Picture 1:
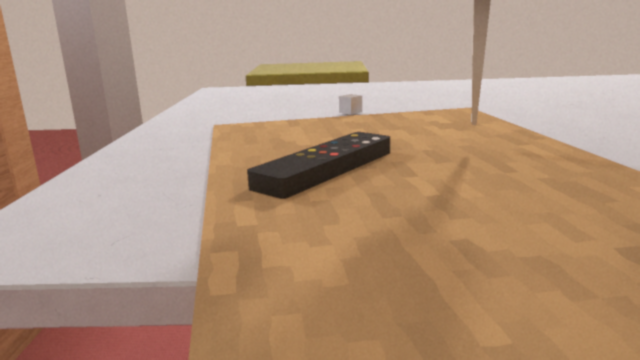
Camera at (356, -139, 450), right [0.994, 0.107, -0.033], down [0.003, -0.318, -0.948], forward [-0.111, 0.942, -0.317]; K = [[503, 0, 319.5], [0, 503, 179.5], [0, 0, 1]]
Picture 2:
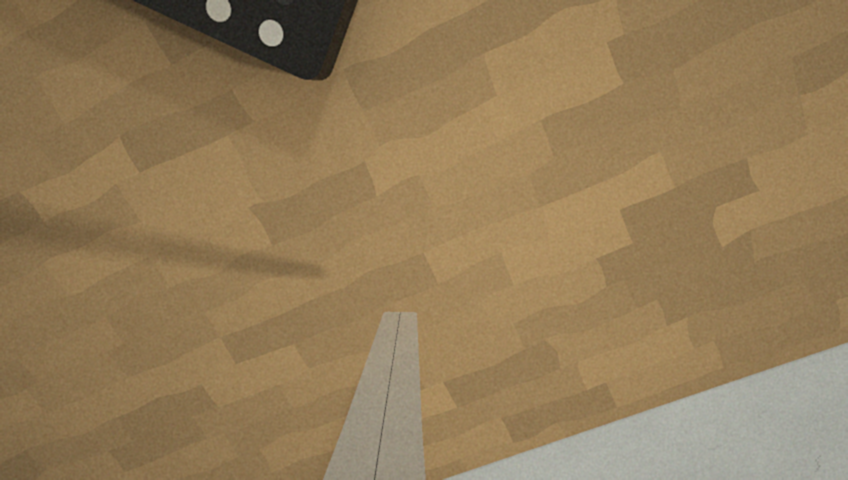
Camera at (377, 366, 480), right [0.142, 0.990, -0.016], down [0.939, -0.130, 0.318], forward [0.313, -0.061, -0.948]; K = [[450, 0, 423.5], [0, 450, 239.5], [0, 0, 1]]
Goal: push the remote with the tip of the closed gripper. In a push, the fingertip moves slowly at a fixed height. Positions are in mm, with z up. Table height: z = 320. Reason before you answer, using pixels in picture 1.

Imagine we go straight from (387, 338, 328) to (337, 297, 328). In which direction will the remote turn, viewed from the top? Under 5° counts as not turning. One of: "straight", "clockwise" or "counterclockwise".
Center of mass: (326, 160)
Path: (408, 143) to (355, 154)
Looking along the push, its line passes 1 mm left of the center of mass.
The fingertip meets that side 63° from head-on, so it slides along it, and the force ends up right of the center of mass.
That turns it counterclockwise.
Answer: counterclockwise
